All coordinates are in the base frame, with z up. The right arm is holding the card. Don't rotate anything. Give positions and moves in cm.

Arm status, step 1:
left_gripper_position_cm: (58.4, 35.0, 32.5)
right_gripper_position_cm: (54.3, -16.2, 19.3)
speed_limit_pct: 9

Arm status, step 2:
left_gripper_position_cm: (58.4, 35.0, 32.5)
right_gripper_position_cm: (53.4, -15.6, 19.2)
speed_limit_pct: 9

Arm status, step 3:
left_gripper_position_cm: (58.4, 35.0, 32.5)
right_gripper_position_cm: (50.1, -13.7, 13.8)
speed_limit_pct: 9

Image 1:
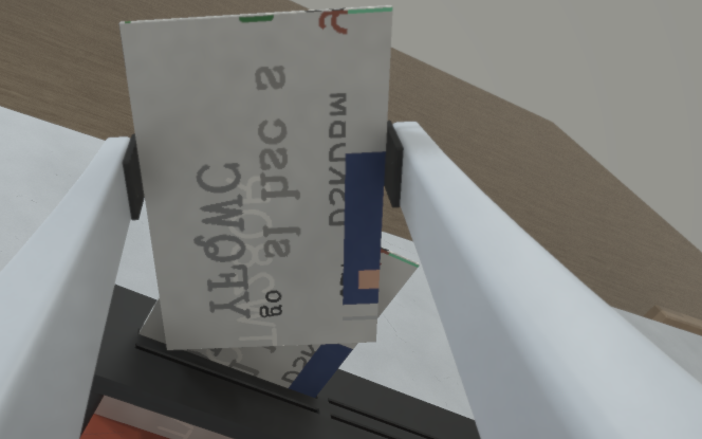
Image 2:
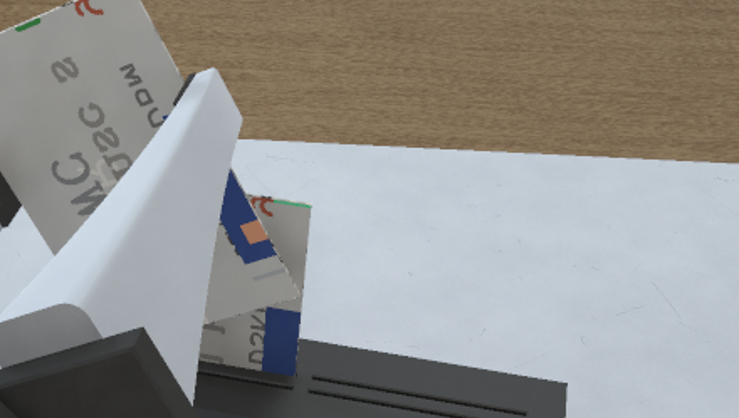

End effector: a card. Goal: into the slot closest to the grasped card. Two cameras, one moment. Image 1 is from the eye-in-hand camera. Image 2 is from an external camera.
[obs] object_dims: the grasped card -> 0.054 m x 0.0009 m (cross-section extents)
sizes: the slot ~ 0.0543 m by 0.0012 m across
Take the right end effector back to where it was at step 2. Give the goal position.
(53.4, -15.6, 19.2)
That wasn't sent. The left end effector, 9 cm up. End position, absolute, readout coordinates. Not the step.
(58.4, 35.0, 41.5)
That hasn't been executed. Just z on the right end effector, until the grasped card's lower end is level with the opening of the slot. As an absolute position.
(50.1, -13.7, 12.3)
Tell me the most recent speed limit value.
9%
